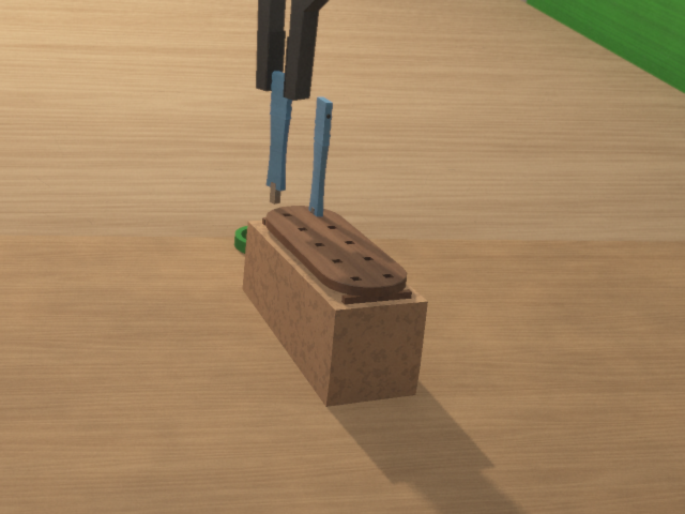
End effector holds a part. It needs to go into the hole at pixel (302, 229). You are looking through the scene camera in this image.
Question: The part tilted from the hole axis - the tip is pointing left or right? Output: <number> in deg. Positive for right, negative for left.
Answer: 0.0
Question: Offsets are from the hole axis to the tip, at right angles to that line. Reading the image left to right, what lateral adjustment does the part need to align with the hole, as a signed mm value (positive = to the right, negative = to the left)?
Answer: +14.5 mm
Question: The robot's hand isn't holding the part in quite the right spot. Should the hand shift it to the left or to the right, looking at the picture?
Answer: It should shift it to the right.
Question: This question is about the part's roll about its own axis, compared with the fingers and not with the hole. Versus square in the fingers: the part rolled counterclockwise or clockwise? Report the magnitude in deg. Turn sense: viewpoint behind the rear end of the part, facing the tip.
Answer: Hard to tell from this view: probably between 40.0° clockwise and 24.0° counterclockwise. I'd look again from closer, or from another side.
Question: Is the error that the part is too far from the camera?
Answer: Yes
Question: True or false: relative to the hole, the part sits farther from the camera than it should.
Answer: True
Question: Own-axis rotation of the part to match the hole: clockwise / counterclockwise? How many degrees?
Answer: Hard to tell from this view: probably between 55.0° clockwise and 10.0° counterclockwise. I'd look again from closer, or from another side.
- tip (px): [274, 202]
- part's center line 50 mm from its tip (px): [281, 104]
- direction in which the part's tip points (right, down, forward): [-0.08, 0.93, 0.36]
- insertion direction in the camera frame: [-0.08, 0.93, 0.36]
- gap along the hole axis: 2.0 mm
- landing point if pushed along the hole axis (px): [274, 206]
